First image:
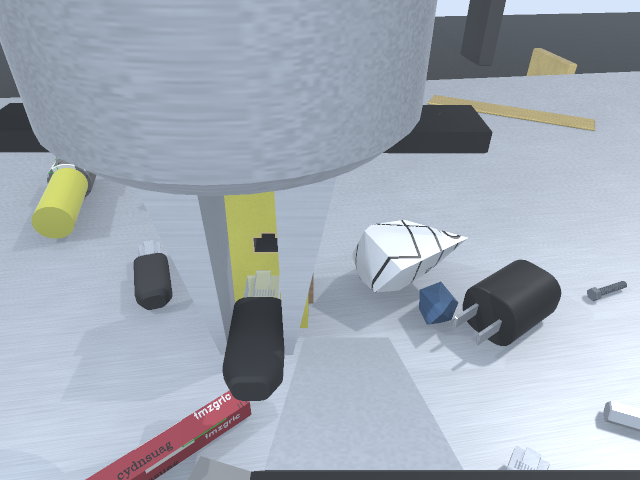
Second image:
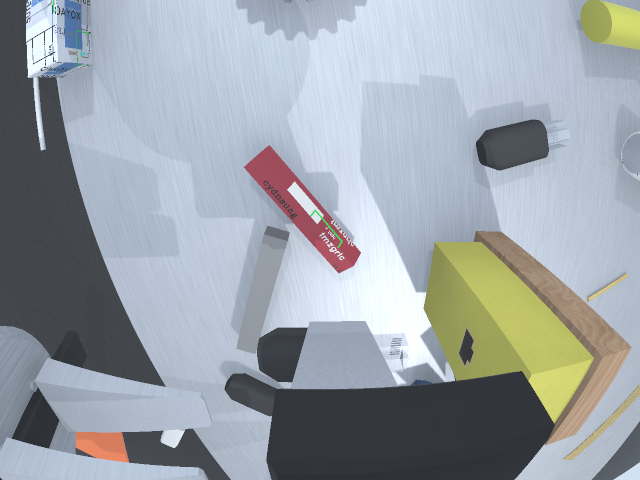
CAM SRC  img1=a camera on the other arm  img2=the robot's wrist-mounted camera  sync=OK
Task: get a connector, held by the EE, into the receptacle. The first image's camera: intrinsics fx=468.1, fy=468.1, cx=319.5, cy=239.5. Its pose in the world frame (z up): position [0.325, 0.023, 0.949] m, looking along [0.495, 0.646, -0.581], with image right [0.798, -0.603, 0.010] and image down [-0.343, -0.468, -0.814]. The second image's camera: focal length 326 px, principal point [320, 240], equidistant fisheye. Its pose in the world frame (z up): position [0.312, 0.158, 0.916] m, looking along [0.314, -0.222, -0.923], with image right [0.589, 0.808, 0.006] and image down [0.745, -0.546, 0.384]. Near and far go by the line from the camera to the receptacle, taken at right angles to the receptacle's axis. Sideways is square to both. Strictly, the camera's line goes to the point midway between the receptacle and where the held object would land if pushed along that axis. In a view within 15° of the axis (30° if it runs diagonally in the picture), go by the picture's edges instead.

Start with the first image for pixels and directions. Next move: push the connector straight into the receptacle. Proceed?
Yes. It's lined up and straight, so slide it straight in.
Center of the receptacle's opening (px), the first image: [268, 245]
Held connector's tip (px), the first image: [264, 281]
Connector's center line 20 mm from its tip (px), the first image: [259, 321]
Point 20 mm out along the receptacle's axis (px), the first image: [264, 277]
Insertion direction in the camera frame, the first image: [-0.02, -0.58, 0.81]
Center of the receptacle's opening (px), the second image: [466, 347]
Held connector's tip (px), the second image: [404, 352]
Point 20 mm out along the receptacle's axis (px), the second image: [412, 352]
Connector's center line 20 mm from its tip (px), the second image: [344, 355]
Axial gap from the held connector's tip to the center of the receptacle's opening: 22.7 mm
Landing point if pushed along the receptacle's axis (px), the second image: [466, 347]
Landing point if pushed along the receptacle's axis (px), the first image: [268, 245]
